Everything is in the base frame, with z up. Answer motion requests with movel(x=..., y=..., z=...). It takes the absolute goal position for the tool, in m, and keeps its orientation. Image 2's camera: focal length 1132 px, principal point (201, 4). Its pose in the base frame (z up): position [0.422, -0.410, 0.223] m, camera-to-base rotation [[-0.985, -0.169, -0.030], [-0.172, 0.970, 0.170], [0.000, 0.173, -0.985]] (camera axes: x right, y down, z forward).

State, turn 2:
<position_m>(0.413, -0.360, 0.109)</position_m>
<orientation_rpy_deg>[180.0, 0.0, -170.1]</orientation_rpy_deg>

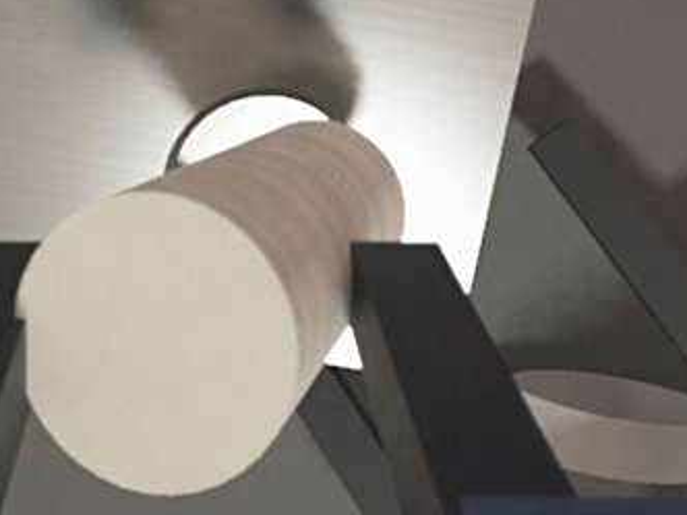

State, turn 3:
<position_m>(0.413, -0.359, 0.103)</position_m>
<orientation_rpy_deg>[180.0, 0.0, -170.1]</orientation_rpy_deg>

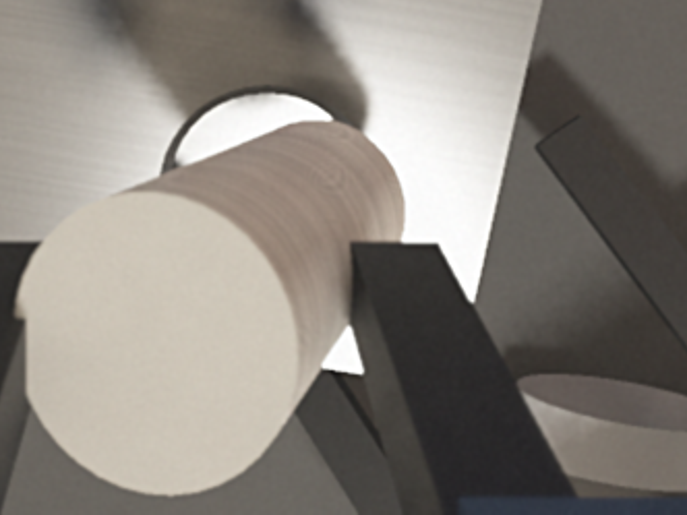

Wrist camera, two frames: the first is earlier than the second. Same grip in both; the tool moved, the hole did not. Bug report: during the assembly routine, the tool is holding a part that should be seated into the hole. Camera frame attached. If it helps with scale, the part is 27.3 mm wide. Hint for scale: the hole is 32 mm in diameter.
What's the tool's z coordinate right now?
0.103 m
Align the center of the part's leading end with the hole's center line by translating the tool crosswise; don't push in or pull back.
movel(x=0.419, y=-0.355, z=0.103)
